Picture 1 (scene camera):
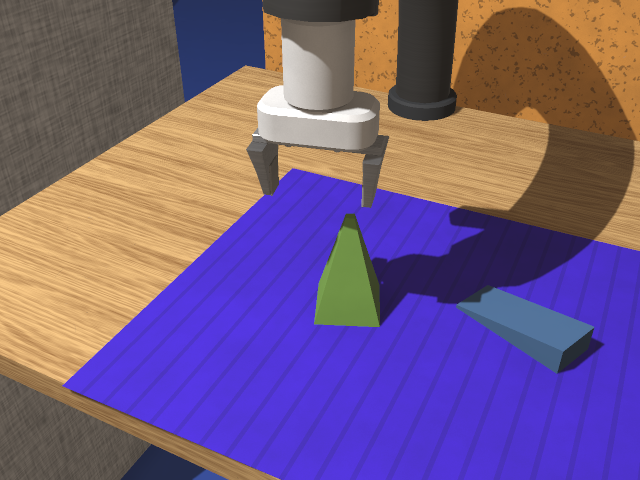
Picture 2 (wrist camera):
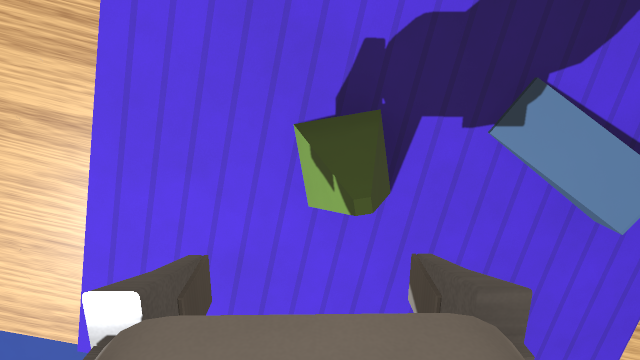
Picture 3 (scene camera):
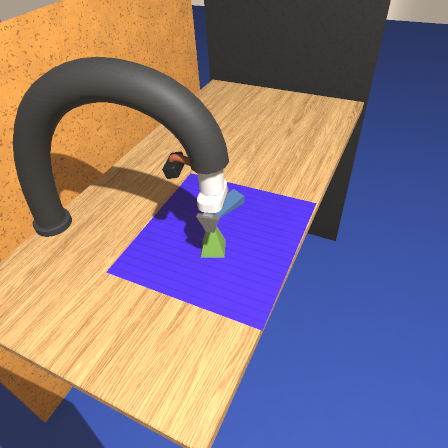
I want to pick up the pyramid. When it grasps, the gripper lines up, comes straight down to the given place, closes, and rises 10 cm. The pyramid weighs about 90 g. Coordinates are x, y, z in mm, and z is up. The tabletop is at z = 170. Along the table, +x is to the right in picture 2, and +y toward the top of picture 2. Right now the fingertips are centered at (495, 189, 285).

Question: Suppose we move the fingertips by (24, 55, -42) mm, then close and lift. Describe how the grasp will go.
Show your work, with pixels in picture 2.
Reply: Open fingertips: (286, 103) and (449, 104)
Their height above the table: 73 mm
Way in: clear.
Between the pads: nothing. They close 21 mm to the side of it.
Answer: The fingers miss it, and close on air.

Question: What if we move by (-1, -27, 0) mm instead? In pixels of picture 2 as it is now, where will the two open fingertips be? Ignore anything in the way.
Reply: (213, 347) and (401, 345)

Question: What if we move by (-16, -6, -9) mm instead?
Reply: (172, 280) and (357, 279)

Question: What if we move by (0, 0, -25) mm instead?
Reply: (226, 245) and (393, 244)

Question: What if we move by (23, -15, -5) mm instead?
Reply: (280, 307) and (465, 305)
